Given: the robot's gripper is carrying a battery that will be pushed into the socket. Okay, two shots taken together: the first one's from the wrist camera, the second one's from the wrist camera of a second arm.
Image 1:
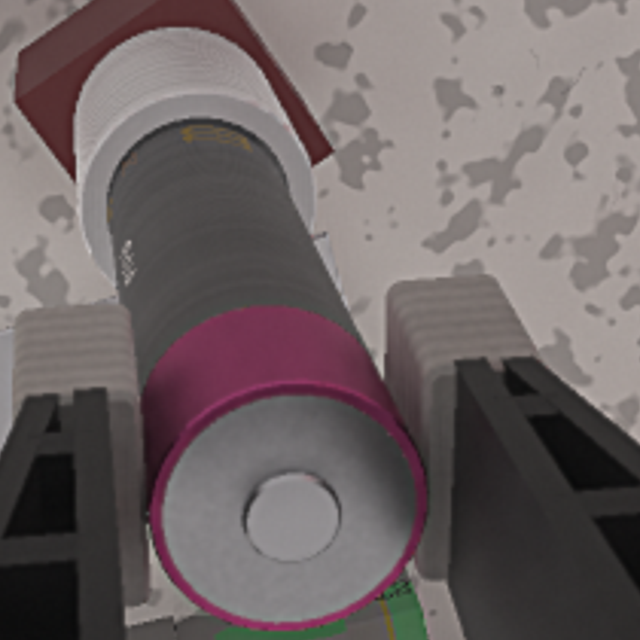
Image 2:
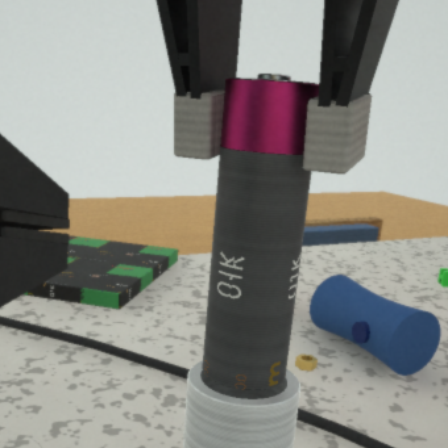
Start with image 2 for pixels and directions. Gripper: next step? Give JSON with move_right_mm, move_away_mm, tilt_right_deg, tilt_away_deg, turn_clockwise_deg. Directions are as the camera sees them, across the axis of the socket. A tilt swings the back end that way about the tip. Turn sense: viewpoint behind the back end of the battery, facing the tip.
{"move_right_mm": 0.2, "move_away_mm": -0.3, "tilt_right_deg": -1, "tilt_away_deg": 0, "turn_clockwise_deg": 0}
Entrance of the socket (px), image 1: [198, 206]
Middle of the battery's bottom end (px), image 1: [197, 210]
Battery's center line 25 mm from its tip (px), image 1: [221, 288]
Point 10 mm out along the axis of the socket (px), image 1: [206, 235]
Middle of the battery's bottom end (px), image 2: [243, 371]
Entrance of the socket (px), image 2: [243, 378]
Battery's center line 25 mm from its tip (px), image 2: [253, 277]
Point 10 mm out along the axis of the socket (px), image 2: [247, 341]
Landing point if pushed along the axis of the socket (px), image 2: [243, 377]
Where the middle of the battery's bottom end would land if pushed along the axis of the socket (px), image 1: [196, 205]

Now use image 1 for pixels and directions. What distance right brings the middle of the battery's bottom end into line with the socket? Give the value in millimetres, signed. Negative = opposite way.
+0.2

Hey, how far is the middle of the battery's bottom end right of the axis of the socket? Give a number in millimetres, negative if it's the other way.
-0.2
